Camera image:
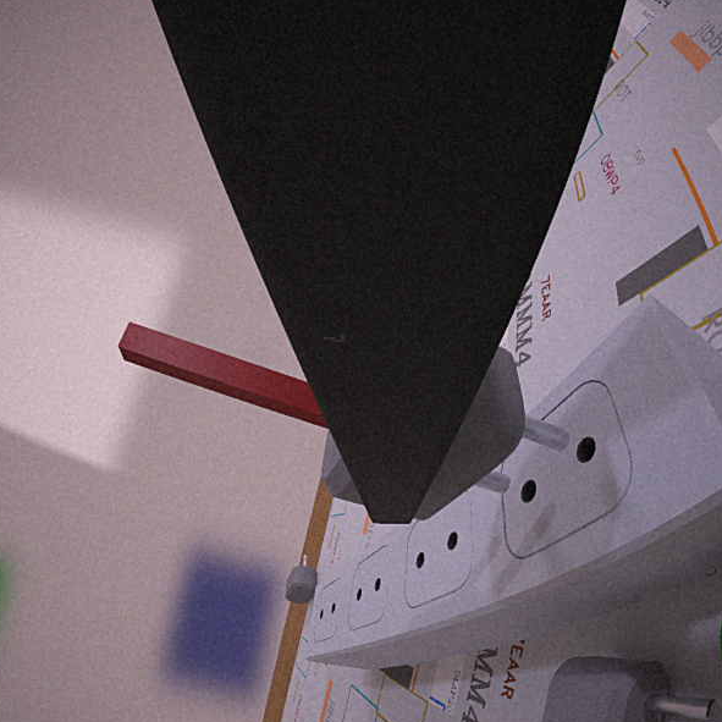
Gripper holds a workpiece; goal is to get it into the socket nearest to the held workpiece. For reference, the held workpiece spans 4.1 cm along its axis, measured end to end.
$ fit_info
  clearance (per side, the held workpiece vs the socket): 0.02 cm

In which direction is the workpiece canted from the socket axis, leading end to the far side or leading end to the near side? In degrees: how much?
0°
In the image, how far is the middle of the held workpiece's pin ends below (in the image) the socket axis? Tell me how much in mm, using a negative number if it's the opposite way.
0.1
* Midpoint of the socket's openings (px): (555, 472)
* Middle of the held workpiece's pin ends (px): (533, 464)
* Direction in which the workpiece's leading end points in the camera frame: [0.92, 0.32, 0.24]
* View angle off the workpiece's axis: 52°
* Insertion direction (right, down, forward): [0.92, 0.31, 0.23]
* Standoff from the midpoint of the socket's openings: 6.9 mm
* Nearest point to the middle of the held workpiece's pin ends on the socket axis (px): (532, 464)
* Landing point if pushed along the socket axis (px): (556, 472)
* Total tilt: 0°
